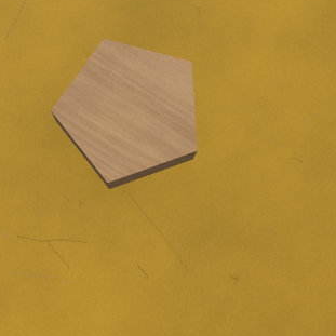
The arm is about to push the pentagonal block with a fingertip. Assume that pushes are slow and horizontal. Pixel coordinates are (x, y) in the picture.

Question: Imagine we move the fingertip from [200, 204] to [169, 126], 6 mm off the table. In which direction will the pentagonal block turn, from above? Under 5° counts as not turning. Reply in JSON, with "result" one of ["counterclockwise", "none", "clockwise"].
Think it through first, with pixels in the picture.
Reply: In the picture, it goes mostly up.
The center of mass is at [130, 113].
The push's line passes right of the center of mass.
Pushing up, right of the center of mass, turns it counterclockwise.
Answer: {"result": "counterclockwise"}
